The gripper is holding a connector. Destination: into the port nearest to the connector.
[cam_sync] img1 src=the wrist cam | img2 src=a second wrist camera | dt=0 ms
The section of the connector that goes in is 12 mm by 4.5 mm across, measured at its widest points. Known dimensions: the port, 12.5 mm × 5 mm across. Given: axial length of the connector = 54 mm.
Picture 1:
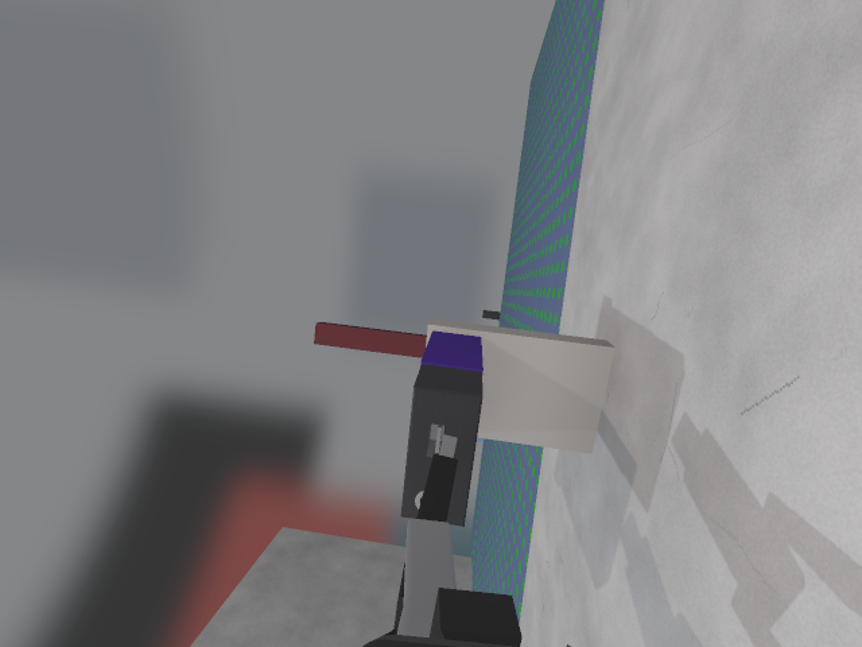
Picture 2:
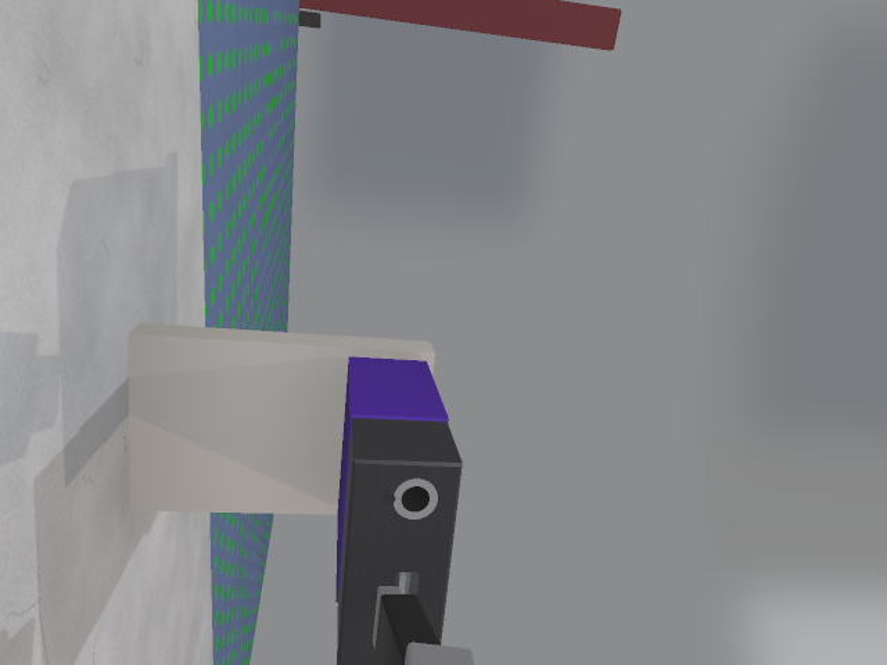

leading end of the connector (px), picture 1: (448, 449)
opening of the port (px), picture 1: (435, 441)
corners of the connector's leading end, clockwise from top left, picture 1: (444, 434), (457, 437), (452, 463), (439, 460)
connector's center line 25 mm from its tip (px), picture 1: (434, 512)
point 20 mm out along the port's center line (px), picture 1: (429, 475)
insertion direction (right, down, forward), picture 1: [0.10, -0.23, 0.97]
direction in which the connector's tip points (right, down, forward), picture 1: [0.19, -0.45, 0.87]
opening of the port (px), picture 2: (405, 597)
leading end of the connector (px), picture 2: (385, 613)
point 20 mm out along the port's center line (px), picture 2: (414, 662)
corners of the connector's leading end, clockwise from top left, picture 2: (377, 585), (398, 585), (392, 641), (372, 641)
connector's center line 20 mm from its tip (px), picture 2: (401, 660)
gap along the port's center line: 4.9 mm
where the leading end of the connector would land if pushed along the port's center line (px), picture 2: (384, 599)
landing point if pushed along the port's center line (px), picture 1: (449, 441)

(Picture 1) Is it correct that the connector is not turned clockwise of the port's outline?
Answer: No

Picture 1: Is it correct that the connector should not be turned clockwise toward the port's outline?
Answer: Yes

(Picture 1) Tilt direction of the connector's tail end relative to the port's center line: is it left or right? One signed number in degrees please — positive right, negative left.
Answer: -4.0

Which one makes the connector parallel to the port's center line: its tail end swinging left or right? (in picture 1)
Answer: right

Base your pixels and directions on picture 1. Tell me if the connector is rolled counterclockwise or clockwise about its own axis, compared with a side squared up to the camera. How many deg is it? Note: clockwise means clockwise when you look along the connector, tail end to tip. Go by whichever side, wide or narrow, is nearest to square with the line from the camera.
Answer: counterclockwise, 1.7°

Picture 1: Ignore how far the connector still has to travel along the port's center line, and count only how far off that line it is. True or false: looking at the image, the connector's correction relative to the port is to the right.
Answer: False

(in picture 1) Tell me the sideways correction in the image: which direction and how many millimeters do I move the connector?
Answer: Left, 4.7 mm

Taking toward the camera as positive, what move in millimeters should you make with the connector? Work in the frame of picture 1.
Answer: -0.6 mm

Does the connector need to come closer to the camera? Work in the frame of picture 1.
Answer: No.

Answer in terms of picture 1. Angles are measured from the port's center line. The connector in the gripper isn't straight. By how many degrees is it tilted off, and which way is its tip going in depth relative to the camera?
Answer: 13.8°, tip toward the camera

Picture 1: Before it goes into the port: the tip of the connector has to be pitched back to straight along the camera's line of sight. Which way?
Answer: Away from the lens

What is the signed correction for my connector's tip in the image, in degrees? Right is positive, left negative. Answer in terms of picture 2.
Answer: 6.6°

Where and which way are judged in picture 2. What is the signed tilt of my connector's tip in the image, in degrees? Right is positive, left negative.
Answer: -6.6°

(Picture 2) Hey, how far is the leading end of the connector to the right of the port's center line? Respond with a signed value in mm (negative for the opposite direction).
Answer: -4.7

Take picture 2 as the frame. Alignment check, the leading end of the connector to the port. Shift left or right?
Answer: right
